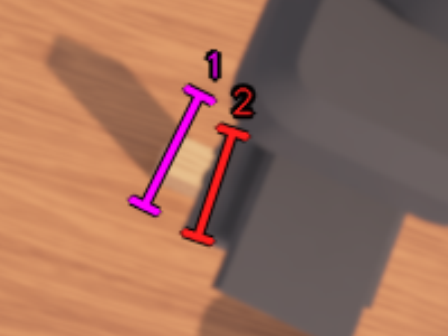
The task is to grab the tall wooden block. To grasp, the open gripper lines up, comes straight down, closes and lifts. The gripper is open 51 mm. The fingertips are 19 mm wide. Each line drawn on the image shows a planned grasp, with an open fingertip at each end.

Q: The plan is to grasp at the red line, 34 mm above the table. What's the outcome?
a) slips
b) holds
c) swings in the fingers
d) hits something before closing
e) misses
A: b
